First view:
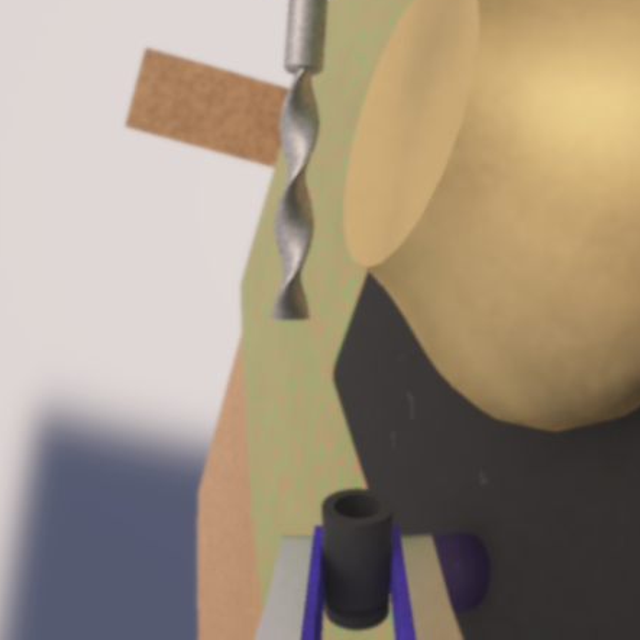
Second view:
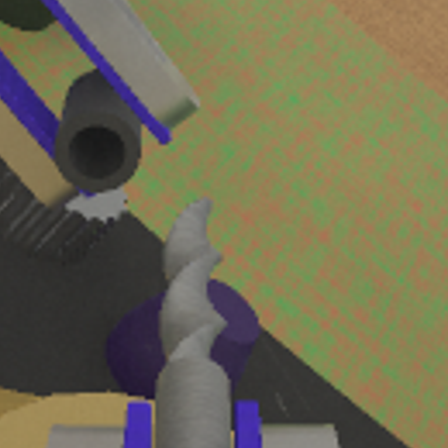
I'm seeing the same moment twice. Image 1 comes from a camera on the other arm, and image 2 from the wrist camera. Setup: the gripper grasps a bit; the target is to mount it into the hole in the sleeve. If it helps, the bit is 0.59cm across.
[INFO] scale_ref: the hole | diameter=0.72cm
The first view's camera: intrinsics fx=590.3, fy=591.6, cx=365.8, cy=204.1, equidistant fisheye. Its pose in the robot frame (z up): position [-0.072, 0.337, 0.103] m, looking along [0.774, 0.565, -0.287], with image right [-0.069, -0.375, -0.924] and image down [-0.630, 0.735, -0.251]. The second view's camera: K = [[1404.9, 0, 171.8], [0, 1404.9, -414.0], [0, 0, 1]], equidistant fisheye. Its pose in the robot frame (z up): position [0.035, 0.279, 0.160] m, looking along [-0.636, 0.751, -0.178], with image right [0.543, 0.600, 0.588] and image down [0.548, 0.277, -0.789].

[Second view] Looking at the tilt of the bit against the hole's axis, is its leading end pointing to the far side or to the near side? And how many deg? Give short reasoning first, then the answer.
Leading end at (193, 218)
30 mm back along its center line: (192, 349)
If it were straight, that would be at (201, 336)
The difference has a component of 13.3 px to the far side
At about 10.21 px/mm, that's 13.3 / 10.21 = 1.3 mm
Its back end leans asin(1.3 / 30) = 2° that way, so its leading end points to the near side
Answer: 2° to the near side
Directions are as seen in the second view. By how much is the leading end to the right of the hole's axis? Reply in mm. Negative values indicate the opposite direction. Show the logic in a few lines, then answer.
Leading end at (193, 218), hole at (97, 152)
Gap along the axis ≈ 28.8 mm
Pushed straight in, it lands at (187, 139)
Its miss has a component of 90.3 px right
Scale that way ≈ 8.05 px/mm
Offset = 90.3 / 8.05 = 11.2 mm
Answer: +11.2
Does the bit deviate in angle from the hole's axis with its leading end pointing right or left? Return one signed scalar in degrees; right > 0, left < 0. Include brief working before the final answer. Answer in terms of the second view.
Leading end at (193, 218)
30 mm back along its center line: (192, 349)
If it were straight, that would be at (201, 336)
The difference has a component of 8.0 px left
At about 11.85 px/mm, that's 8.0 / 11.85 = 0.7 mm
Its back end leans asin(0.7 / 30) = 1° that way, so its leading end points right
Answer: +1
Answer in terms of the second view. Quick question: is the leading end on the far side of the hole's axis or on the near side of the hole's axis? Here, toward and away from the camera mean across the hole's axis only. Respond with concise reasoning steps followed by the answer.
The second view: leading end at (193, 218), hole at (97, 152)
The first view: leading end at (290, 318), hole at (357, 506)
Let g be the gap along the axis, d the offset away from the second view's camera, and s the offset to the right in the second view
s ≈ 11.2 mm
In the second view it looks 5.6 mm out along the axis: 0.31 g + 0.95 d - 0.1 s = 5.6
In the first view it looks 27.2 mm out along the axis: 0.85 g + 0.41 d + 0.34 s = 27.2
Solving: g = 28.6 mm, d = -2.3 mm
Answer: near side
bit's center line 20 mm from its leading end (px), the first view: (296, 182)
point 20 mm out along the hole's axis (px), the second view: (89, 205)
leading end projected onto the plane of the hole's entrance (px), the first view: (294, 487)
